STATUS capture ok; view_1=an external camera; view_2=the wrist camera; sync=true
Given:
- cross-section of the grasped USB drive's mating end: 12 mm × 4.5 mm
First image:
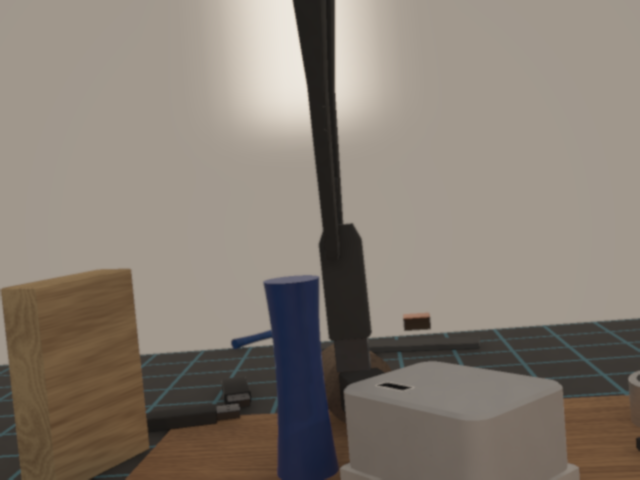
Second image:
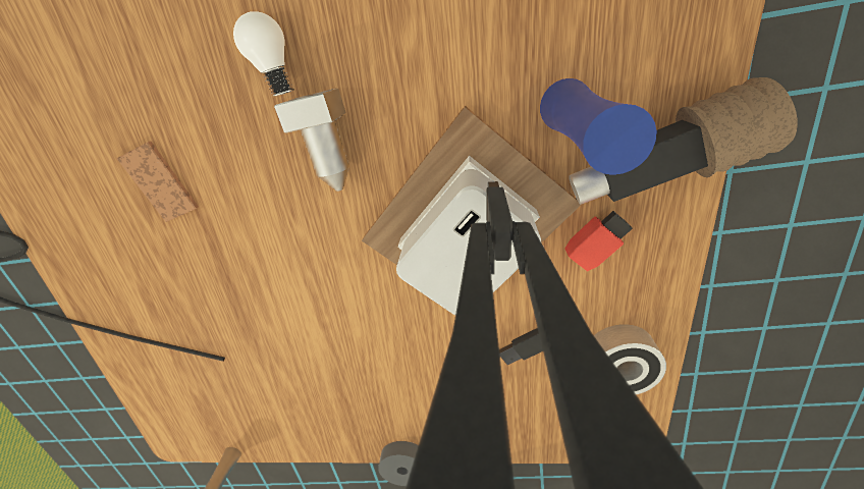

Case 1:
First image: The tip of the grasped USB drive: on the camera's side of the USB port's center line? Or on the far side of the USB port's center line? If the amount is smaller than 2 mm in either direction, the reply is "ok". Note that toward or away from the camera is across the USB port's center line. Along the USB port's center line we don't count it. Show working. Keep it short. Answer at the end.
The first image: tip at [354, 370], USB port at [394, 386]
The second image: tip at [492, 194], USB port at [466, 223]
Let g be the gap along the axis, d the offset away from the first image's camera, and s the offset to the right in the first image
s ≈ -13.6 mm
In the first image it looks 6.6 mm out along the axis: 0.97 g + 0.26 d + 0.01 s = 6.6
In the second image it looks 11.3 mm across the axis (right is positive): 0.99 d + 0.13 s = 11.3
Solving: g = 3.4 mm, d = 13.2 mm
Final answer: Far side
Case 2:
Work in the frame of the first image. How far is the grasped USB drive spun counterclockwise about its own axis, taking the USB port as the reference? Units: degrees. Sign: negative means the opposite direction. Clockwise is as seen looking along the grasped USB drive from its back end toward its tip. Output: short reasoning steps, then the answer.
Across its tip, its midline runs from [337, 371] to [370, 369]
Matched to the USB port, that would run from [343, 368] to [365, 372]
So it's rolled about 41° counterclockwise
Final answer: +41
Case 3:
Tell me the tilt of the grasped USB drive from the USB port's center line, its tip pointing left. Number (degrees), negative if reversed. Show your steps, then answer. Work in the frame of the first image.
Tip at [354, 370]
50 mm back along its center line: [339, 231]
If it were straight, that would be at [342, 231]
The difference has a component of 3.4 px left
At about 2.82 px/mm, that's 3.4 / 2.82 = 1.2 mm
Its back end leans asin(1.2 / 50) = 1° that way, so its tip points right
Final answer: -1
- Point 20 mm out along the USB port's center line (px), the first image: [389, 328]
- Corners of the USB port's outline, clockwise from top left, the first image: [376, 385], [386, 382], [413, 387], [402, 391]
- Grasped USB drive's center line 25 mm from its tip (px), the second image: [496, 215]
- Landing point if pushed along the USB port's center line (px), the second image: [492, 192]
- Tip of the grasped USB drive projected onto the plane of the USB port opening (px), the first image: [354, 379]
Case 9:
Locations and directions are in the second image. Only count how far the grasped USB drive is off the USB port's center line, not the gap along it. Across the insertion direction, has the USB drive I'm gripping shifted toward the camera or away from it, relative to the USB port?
It has shifted toward the camera.
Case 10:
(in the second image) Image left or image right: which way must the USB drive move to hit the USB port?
Image left
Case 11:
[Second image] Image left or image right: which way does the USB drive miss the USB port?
Image right
